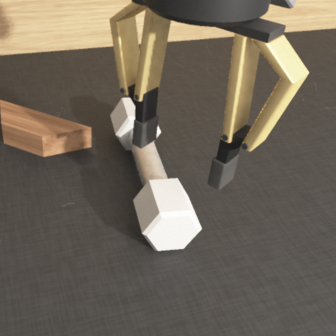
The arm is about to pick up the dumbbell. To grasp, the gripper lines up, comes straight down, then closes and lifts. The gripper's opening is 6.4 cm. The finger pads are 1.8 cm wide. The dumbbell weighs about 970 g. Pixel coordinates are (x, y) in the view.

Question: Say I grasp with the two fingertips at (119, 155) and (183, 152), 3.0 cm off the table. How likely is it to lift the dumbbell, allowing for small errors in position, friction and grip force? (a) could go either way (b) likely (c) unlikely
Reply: c
